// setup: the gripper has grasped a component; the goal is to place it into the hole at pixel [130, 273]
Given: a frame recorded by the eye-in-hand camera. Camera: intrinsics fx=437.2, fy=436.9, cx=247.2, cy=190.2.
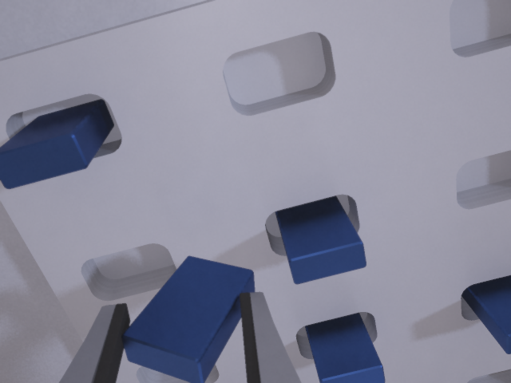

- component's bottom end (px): (221, 273)
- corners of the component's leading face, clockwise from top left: (187, 254), (254, 269), (256, 294), (191, 278)
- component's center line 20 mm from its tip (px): (167, 351)
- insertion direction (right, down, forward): [-0.07, -0.44, 0.90]
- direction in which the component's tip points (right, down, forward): [0.38, -0.47, 0.79]
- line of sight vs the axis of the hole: 38°
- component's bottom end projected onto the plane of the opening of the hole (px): (220, 244)
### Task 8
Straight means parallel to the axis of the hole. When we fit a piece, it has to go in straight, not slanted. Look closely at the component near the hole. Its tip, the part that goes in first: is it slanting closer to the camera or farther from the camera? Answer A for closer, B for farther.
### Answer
A
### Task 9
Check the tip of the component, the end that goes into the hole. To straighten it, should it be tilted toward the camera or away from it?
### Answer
Away from it
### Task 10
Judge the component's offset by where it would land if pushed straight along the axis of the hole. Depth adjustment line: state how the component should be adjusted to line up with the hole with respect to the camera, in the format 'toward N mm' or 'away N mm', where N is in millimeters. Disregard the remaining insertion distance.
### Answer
away 10 mm
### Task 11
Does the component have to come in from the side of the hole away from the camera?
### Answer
No
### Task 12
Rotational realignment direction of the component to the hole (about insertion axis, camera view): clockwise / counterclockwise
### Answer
counterclockwise
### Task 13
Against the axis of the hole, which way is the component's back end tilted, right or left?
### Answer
left
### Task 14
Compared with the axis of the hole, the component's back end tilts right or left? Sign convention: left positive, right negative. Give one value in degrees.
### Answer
25
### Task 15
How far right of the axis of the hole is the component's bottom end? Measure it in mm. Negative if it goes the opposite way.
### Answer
19
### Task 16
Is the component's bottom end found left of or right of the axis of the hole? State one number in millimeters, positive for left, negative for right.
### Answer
-19
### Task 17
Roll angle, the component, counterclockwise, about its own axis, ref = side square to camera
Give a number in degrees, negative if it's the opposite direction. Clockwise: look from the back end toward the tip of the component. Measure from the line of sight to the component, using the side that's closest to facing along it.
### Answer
31
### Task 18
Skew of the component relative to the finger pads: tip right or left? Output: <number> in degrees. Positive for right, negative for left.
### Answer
27
